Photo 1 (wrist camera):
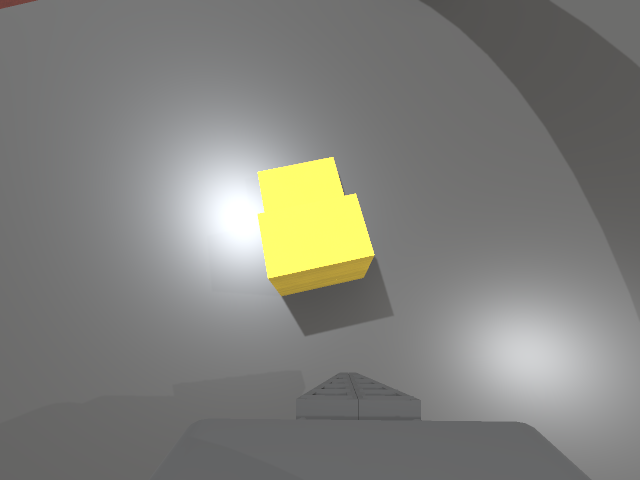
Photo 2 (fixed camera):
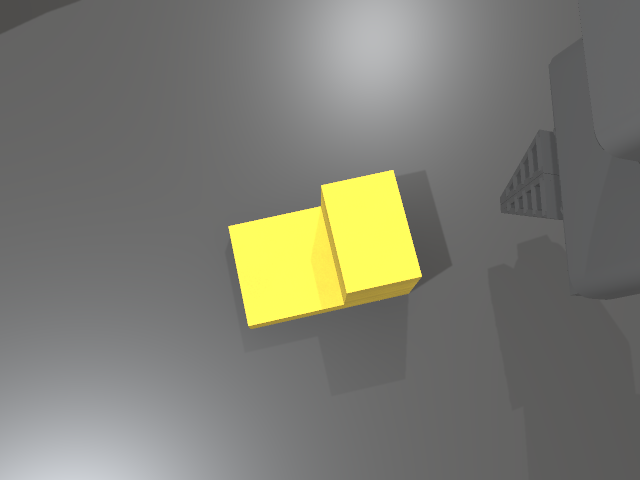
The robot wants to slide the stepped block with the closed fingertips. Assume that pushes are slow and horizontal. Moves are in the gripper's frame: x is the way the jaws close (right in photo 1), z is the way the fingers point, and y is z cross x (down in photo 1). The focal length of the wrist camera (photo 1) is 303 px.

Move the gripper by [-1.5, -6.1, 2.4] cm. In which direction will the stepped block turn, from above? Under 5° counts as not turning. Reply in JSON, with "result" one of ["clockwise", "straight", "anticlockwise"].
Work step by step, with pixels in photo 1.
The push goes from [348, 382] to [316, 247].
In photo 1, it goes mostly up.
The center of mass is at [311, 233]. Projected to the push's height, it's at [310, 224].
The push's line passes through the center of mass.
Pushing up, through the center of mass, slides it with almost no turn.
Answer: {"result": "straight"}
